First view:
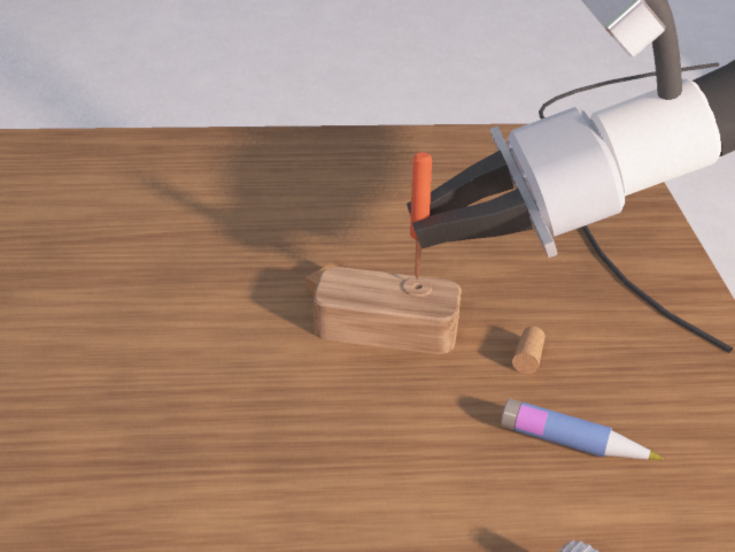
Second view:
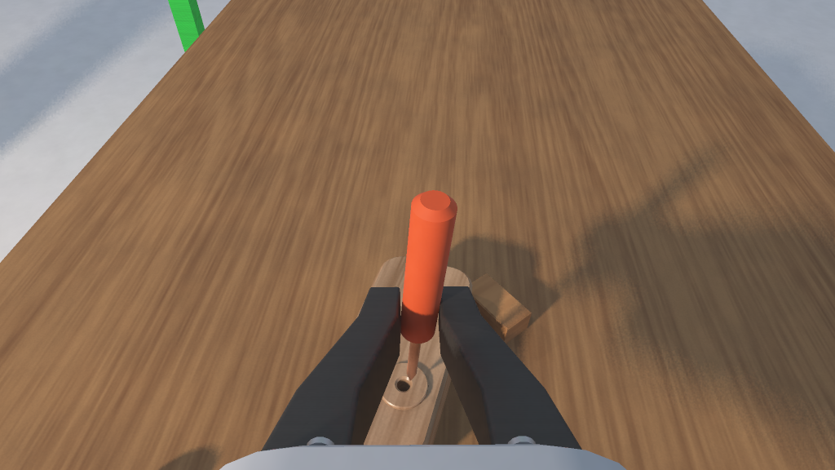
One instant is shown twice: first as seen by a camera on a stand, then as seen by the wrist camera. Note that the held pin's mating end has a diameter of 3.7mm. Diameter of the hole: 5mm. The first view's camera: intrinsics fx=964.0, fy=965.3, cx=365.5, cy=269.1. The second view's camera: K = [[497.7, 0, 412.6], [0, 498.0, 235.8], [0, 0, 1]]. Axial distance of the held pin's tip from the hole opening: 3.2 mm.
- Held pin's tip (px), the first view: [417, 279]
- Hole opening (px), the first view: [417, 286]
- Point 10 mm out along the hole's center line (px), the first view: [418, 273]
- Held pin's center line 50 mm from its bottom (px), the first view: [420, 211]
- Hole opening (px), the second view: [403, 384]
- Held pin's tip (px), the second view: [410, 380]
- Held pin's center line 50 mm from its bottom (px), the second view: [422, 296]
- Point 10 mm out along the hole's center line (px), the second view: [403, 370]
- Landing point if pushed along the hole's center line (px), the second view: [410, 384]
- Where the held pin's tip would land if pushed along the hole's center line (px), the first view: [416, 283]
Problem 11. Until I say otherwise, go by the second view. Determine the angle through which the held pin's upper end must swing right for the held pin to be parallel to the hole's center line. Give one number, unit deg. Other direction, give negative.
-3
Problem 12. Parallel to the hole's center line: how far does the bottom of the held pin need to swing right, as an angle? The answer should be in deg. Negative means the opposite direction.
3
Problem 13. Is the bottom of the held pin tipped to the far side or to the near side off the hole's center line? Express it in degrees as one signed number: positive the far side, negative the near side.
0
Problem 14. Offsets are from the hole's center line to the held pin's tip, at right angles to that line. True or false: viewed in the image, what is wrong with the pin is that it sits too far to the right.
True
